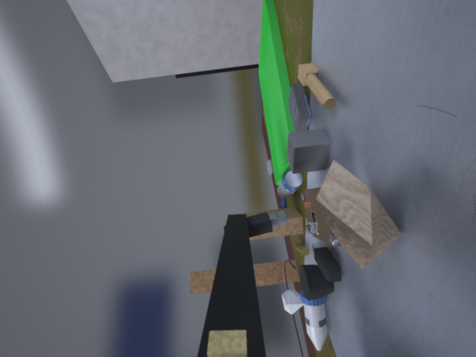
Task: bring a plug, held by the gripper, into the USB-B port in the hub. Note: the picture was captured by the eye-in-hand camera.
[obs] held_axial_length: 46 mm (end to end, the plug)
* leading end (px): [285, 217]
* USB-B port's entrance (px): [313, 217]
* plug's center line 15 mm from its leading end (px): [266, 222]
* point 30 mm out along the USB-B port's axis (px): [273, 222]
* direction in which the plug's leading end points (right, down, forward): [0.97, -0.26, -0.01]
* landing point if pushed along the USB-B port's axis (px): [313, 213]
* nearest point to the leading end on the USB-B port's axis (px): [285, 220]
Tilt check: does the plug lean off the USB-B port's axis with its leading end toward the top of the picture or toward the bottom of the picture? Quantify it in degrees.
up, 8 degrees
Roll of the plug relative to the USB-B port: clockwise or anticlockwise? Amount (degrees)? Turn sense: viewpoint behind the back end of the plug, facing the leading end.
Unclear from this view: somewhere between 37 degrees clockwise and 6 degrees anticlockwise. A closer look or another angle would help.
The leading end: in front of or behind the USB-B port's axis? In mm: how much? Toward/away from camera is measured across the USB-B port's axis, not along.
Can't tell exactly from this view: probably between 7.0 mm in front and 5.0 mm behind. I'd look again from closer, or from another side.
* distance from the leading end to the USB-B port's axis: 3.0 mm
